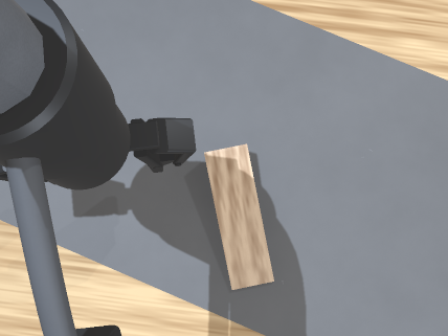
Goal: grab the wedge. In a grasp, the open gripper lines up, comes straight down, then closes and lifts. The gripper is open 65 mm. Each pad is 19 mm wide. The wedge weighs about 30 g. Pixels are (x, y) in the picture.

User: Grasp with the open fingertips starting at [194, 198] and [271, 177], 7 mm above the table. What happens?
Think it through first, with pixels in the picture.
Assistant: Way in: clear.
The fingers overlap it by 13 mm from their tips.
Width at the pads: 35 mm
Once gripped, the pads press on it head-on.
Weight: about 30 g
Center of mass: [235, 200], 11 mm horizontally from the middle of where it's gripped
The pads can hold that.
Answer: It's held firmly, and lifts cleanly.
